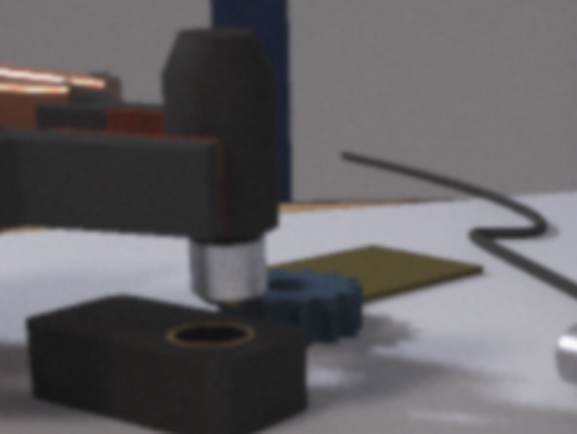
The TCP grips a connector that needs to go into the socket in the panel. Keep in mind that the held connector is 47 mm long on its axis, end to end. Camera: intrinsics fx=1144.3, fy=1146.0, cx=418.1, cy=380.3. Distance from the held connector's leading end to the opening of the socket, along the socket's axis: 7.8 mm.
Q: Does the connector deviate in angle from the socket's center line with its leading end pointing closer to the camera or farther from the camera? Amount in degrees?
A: farther, 5°

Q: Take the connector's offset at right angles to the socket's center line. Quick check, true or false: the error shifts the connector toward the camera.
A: True
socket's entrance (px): (211, 334)
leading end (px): (229, 298)
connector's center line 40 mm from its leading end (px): (218, 76)
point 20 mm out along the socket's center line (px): (206, 229)
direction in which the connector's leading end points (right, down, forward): [-0.02, 0.92, 0.40]
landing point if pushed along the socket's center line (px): (231, 339)
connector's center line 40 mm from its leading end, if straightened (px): (220, 74)
